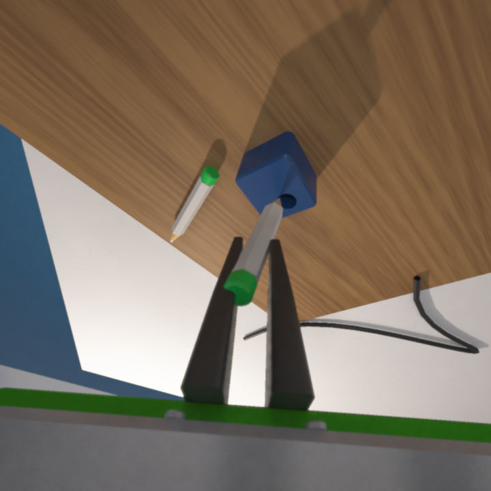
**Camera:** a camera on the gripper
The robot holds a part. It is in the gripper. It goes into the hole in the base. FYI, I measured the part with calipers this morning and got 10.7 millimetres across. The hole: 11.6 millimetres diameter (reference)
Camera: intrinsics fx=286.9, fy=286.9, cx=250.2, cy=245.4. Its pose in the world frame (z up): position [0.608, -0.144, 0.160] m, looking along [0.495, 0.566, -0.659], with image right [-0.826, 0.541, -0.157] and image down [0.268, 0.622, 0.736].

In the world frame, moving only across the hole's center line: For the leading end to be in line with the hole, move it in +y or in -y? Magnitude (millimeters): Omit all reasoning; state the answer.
+y, 3.6 mm
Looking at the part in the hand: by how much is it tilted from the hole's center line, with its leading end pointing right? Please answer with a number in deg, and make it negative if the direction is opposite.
6
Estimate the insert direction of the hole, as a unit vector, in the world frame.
[0.00, 0.00, -1.00]
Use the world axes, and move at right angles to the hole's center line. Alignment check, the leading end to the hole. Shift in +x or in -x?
-x
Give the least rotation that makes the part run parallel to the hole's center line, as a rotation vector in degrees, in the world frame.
[-17, 5, 0]
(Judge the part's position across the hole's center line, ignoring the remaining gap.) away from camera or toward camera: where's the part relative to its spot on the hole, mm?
toward camera, 1.2 mm
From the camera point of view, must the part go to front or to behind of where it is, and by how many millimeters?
To behind, 1.2 mm
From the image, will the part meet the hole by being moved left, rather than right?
No
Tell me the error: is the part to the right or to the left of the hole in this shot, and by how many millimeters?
To the left, 4.6 millimeters
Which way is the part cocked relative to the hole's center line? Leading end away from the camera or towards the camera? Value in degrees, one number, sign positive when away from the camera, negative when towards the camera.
17
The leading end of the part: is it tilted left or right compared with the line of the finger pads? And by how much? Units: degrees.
right, 11°
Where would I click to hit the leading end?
(279, 199)
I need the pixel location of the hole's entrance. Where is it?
(286, 201)
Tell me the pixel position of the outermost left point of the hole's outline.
(277, 200)
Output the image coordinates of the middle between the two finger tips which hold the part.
(256, 246)
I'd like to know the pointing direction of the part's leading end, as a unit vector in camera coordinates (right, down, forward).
[0.24, -0.50, 0.83]
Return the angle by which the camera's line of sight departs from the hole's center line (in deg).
39°
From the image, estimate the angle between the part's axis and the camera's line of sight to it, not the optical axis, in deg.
23°
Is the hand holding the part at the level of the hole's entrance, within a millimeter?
yes
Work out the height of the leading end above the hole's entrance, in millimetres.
0.3 mm
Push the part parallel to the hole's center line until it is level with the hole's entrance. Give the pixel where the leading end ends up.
(279, 199)
